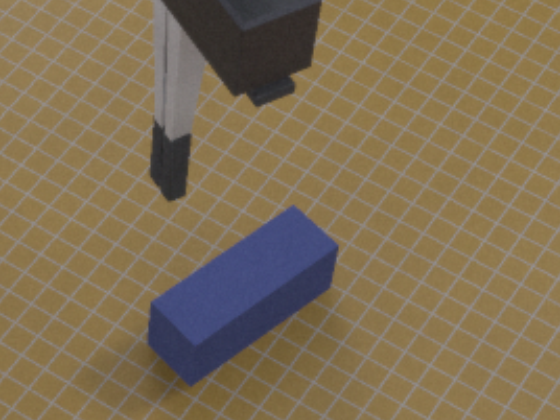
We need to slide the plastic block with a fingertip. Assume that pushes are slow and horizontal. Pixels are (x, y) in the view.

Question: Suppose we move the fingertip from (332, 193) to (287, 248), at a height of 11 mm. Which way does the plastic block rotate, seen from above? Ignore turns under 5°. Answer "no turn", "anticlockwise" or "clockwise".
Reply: no turn
